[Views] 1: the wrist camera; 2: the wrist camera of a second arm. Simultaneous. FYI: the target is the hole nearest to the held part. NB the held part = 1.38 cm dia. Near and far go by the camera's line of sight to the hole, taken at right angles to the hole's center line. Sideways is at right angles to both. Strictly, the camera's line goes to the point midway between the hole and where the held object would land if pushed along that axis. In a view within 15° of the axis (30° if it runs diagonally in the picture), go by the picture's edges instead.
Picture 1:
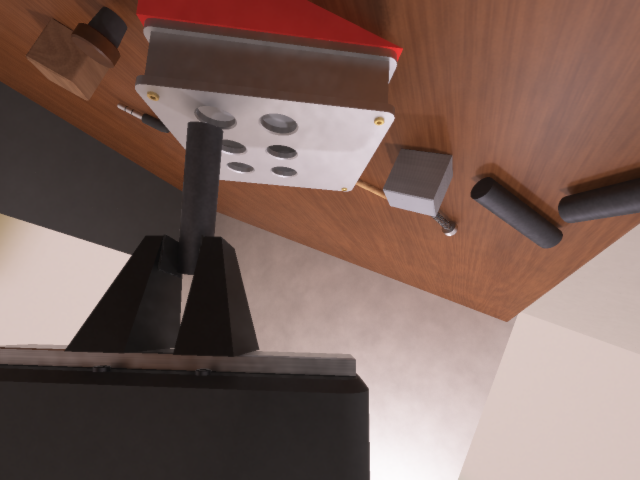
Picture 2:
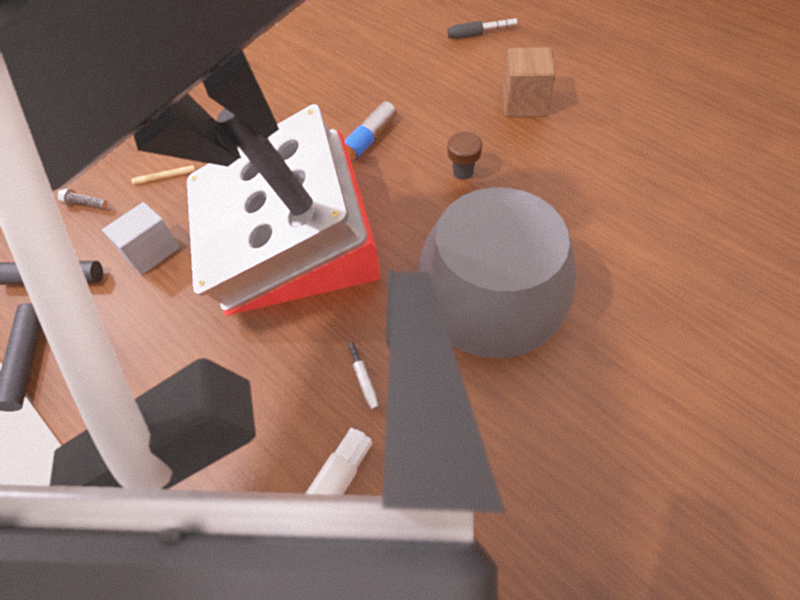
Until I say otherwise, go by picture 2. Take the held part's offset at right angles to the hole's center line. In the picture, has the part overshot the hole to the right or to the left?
It has overshot to the right.

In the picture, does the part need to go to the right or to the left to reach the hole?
It needs to go to the left.

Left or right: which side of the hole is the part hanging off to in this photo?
right

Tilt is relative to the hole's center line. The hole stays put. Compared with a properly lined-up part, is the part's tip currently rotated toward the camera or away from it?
The tip is rotated 9° toward the camera.
